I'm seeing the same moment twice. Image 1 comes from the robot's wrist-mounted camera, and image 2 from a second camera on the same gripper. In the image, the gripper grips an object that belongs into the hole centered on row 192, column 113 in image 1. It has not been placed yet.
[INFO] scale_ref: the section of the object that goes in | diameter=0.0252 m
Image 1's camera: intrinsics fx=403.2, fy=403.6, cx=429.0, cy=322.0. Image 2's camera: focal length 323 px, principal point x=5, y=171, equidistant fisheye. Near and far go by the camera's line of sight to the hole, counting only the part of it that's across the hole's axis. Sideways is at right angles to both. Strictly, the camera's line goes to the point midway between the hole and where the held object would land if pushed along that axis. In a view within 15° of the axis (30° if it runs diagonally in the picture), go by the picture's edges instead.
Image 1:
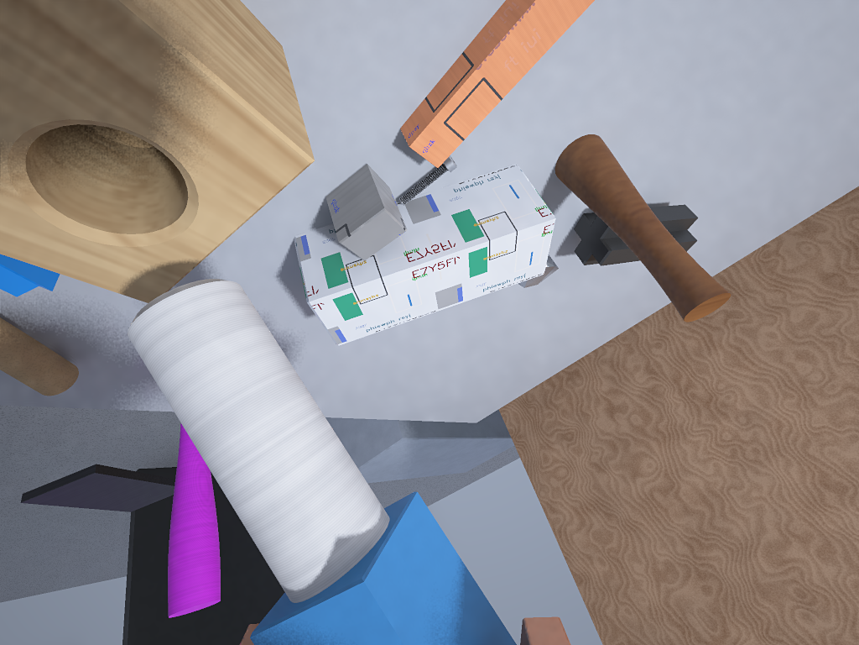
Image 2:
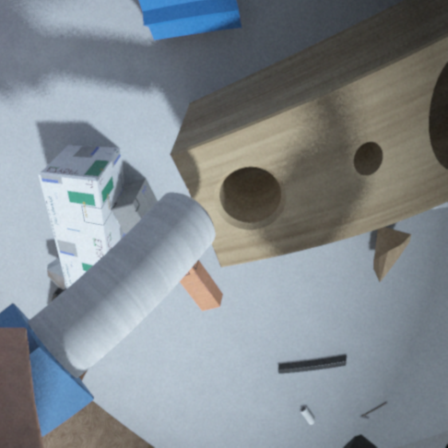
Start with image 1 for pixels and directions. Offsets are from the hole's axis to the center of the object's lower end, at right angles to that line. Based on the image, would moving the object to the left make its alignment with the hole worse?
No
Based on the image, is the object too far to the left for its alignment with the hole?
No
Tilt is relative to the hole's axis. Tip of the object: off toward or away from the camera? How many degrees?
Toward, 12°
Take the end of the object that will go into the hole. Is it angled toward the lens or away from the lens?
Toward the lens
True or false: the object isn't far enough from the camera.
False
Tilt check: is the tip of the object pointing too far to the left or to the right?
left
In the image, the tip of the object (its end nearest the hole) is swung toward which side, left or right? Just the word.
left
